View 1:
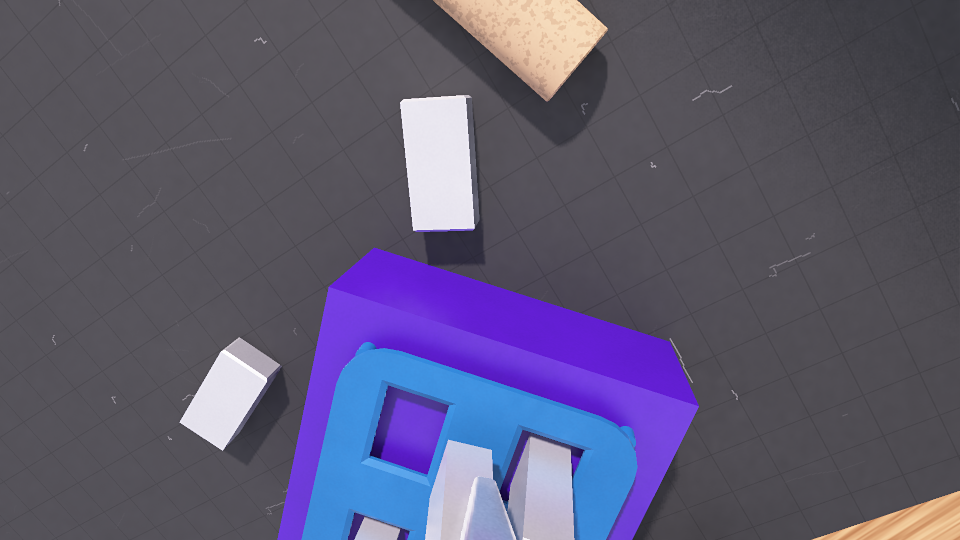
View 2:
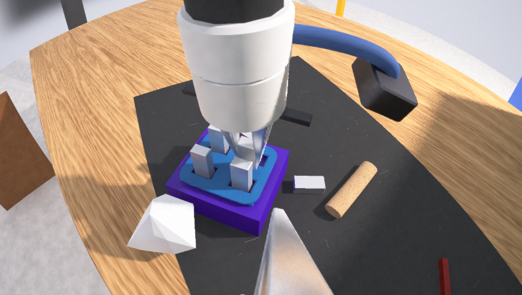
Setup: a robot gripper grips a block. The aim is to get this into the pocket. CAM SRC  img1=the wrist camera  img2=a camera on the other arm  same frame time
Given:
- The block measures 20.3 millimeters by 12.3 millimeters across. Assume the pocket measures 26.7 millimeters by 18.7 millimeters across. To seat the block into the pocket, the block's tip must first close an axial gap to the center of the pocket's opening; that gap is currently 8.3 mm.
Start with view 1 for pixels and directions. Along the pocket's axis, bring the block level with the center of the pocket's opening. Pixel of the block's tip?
x=465, y=453
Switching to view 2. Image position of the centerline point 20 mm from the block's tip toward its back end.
x=249, y=154
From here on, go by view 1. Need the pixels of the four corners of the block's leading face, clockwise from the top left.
x=450, y=440, x=487, y=449, x=469, y=501, x=433, y=493
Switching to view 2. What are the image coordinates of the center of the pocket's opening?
x=255, y=157
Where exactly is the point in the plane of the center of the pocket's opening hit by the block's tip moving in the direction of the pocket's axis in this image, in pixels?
x=249, y=168
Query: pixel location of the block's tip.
x=249, y=163
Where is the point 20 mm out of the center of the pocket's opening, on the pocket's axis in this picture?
x=255, y=146
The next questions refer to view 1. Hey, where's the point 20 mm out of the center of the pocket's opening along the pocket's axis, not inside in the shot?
x=386, y=480
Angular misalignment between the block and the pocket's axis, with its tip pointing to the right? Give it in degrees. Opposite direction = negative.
-8
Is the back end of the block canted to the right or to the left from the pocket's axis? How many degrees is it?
Right, 8°
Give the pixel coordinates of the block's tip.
x=460, y=472
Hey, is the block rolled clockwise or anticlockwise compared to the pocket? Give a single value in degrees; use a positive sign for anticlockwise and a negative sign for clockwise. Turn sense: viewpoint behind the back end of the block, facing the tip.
0
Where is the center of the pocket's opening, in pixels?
x=406, y=434
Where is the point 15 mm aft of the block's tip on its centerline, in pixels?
x=458, y=513
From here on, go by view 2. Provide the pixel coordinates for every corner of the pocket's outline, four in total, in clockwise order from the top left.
x=248, y=149, x=268, y=155, x=262, y=166, x=242, y=159
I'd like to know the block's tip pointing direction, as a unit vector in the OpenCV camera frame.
[0.01, 0.58, 0.81]
